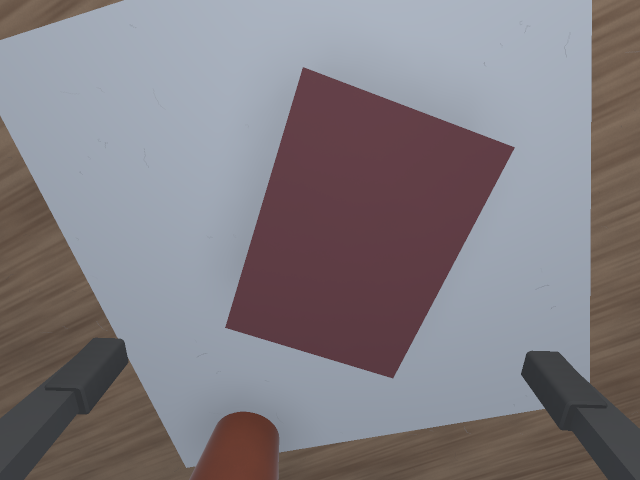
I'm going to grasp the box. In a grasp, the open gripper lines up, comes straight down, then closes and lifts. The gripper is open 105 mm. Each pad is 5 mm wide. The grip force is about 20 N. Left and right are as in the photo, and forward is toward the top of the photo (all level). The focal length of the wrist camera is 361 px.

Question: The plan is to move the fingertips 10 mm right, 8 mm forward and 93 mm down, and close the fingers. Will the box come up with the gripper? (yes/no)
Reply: no
